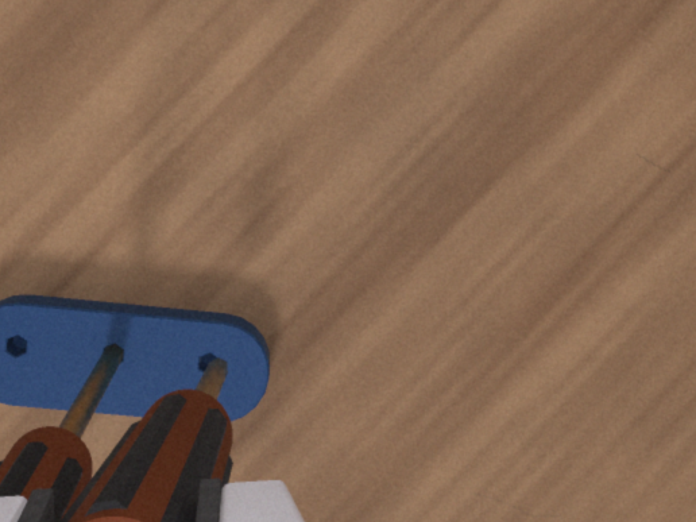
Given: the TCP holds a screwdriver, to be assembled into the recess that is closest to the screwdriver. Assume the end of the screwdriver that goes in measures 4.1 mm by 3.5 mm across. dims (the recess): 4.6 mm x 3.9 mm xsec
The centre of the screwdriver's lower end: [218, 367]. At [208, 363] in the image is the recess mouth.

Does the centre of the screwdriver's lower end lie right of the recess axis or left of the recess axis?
right
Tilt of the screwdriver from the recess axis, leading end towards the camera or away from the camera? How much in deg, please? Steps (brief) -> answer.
If it were straight, the screwdriver would be seen about 20° from end-on
It's seen about 10° from end-on
Its back end leans 20 - 10 = 10° towards the camera, so its leading end points away from the camera
Answer: away, 10°
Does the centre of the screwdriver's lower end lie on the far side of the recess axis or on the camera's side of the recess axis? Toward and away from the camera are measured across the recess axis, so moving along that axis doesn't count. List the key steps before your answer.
Leading end at [218, 367], recess at [208, 363]
Gap along the axis ≈ 9.3 mm
Pushed straight in, it lands at [222, 351]
Its miss has a component of 14.5 px towards the camera
Scale that way ≈ 4.85 px/mm
Offset = 14.5 / 4.85 = 3.0 mm
Answer: camera's side
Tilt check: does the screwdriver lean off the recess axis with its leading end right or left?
right
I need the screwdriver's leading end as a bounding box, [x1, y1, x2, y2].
[209, 357, 227, 377]
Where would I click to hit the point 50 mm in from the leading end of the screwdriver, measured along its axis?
[190, 427]
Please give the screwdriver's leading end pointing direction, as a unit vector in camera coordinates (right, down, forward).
[-0.05, 0.12, 0.99]
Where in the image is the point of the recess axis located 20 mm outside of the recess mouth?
[199, 401]
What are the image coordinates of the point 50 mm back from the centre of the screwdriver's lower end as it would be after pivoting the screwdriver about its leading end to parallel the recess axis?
[190, 489]
